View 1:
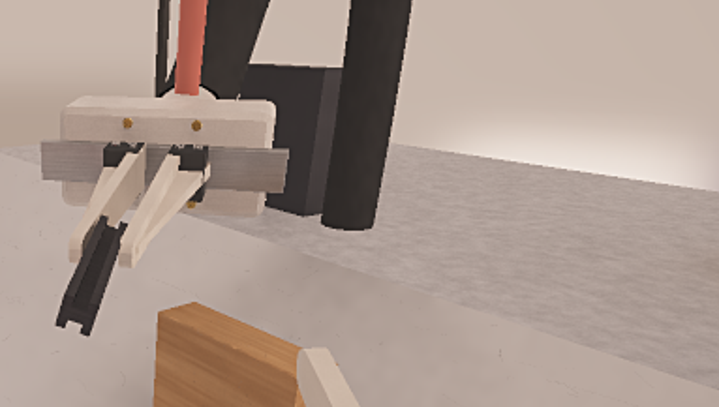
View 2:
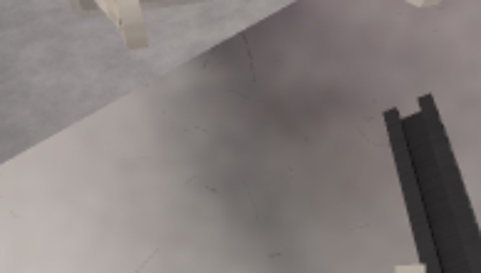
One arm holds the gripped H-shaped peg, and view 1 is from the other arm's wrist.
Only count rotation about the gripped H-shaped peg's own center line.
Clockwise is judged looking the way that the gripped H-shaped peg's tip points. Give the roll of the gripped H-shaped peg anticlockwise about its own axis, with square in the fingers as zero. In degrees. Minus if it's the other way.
17
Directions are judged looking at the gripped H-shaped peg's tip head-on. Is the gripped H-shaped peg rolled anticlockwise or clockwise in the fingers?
clockwise
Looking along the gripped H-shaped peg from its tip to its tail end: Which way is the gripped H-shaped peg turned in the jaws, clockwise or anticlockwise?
clockwise
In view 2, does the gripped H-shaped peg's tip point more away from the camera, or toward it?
away
